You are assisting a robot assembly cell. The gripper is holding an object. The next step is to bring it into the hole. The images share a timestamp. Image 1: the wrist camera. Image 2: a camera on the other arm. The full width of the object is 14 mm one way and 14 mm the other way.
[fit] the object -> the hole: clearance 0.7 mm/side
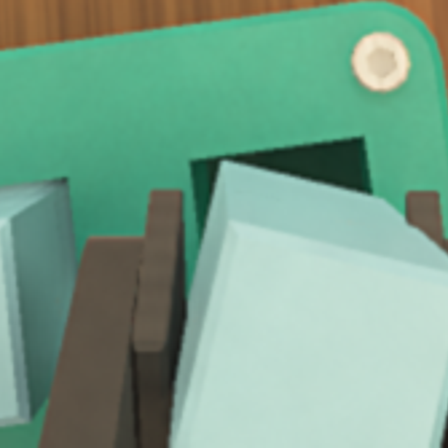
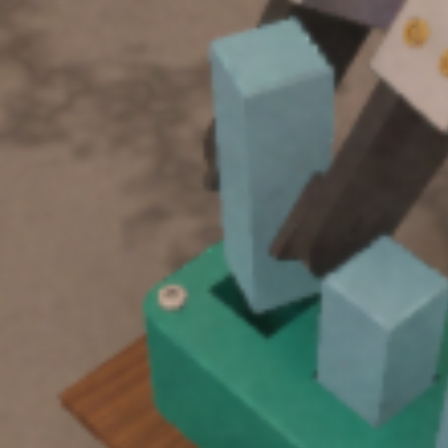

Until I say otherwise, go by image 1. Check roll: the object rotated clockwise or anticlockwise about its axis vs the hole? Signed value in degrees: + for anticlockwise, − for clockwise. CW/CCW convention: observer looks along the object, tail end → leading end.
-21
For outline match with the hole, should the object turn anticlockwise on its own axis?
Yes
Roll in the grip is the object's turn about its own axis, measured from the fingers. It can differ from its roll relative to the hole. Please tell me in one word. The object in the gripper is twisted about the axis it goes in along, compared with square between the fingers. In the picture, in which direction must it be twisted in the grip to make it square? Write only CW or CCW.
CCW
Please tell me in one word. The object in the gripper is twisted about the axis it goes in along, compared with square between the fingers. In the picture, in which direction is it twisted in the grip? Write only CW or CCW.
CW
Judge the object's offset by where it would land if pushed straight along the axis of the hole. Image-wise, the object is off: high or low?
Low
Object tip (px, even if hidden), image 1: (282, 262)
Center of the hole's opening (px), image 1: (288, 238)
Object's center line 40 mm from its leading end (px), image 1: (315, 356)
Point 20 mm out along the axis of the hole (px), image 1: (287, 272)
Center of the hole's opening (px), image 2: (268, 291)
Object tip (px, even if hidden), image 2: (277, 276)
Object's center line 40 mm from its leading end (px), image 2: (271, 91)
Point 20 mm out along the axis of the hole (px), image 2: (269, 211)
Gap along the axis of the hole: 3.2 mm
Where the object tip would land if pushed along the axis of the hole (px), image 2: (277, 289)
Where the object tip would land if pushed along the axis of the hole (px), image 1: (283, 256)
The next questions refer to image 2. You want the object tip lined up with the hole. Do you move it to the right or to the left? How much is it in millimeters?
Left, 1.5 mm
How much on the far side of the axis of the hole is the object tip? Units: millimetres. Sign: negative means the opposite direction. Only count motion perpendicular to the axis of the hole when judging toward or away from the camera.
0.5
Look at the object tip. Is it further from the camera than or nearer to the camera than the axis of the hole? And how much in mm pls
Further, 0.5 mm
